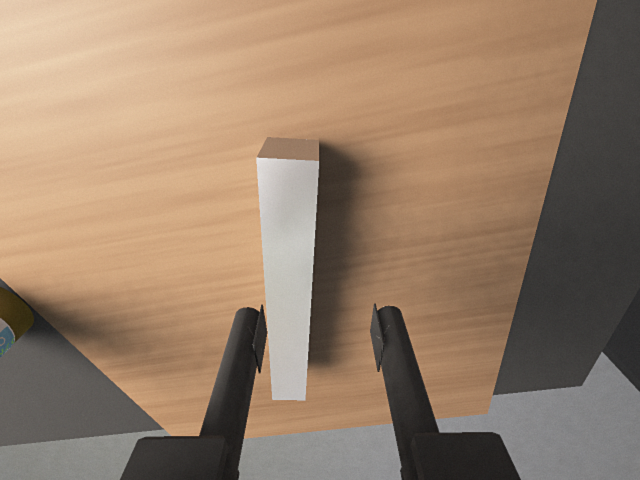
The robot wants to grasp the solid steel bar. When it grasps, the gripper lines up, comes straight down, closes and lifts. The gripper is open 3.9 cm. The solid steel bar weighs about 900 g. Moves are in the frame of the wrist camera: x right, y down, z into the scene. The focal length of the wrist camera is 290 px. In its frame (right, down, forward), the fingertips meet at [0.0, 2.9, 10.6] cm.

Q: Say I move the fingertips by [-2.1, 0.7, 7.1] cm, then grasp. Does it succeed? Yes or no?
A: Yes
